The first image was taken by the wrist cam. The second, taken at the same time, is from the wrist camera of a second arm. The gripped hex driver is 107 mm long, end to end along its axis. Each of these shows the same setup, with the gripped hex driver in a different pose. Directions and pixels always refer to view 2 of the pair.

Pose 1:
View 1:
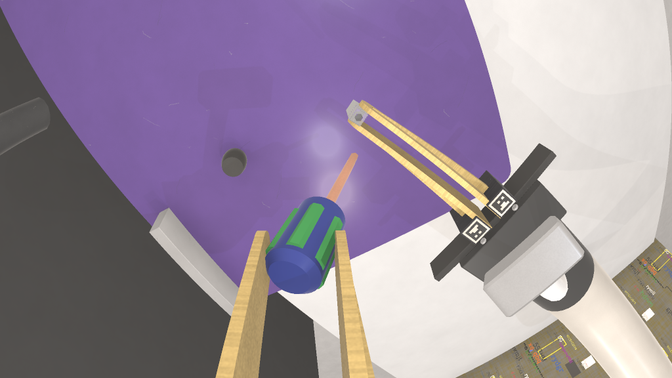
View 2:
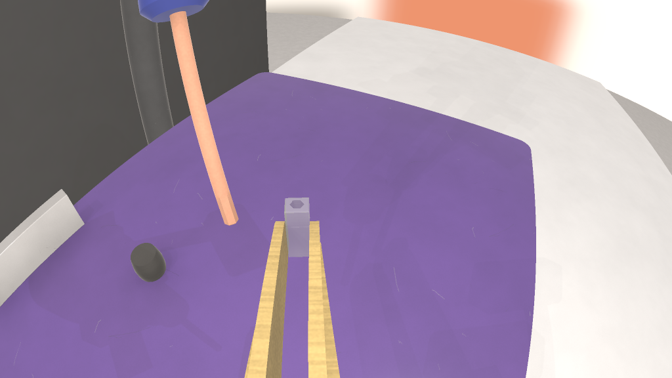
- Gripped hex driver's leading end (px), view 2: (231, 222)
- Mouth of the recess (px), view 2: (296, 204)

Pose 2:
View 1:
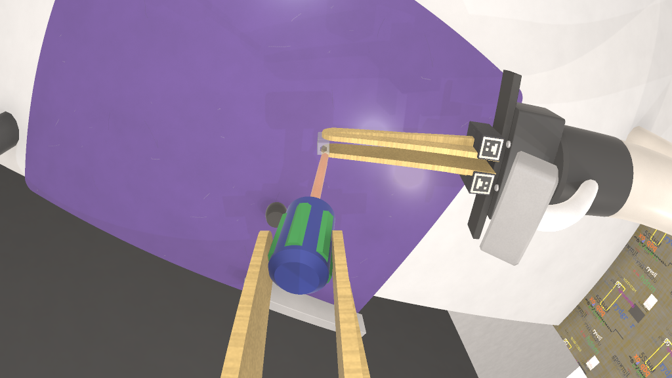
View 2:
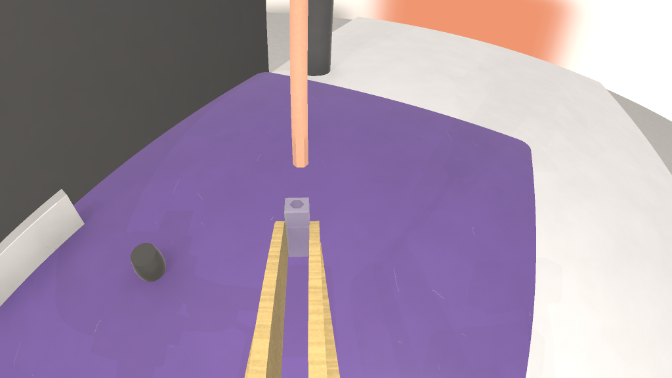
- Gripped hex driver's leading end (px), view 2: (300, 164)
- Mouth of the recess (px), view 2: (296, 204)

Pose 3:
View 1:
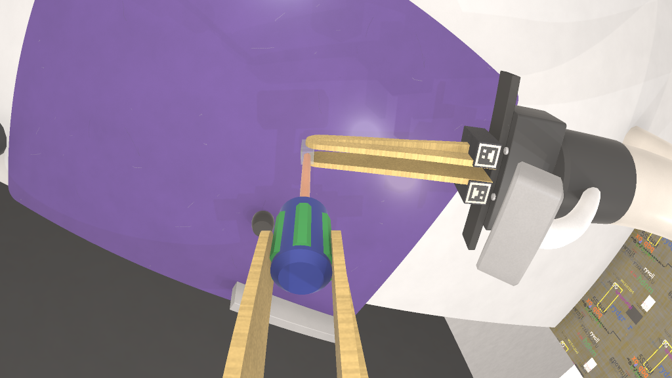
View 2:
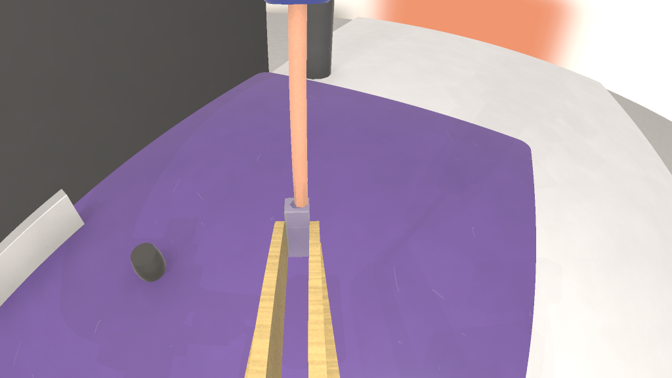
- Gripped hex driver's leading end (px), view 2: (301, 203)
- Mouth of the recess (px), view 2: (296, 204)

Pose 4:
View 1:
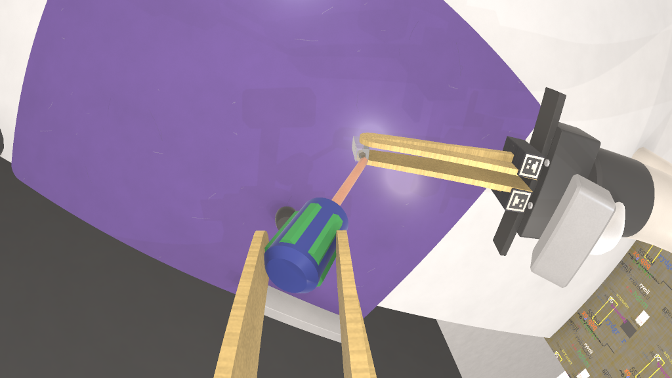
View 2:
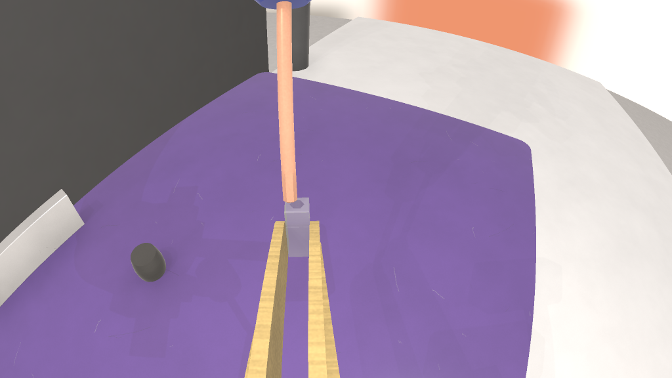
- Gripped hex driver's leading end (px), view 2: (290, 200)
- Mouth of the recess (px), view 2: (296, 204)
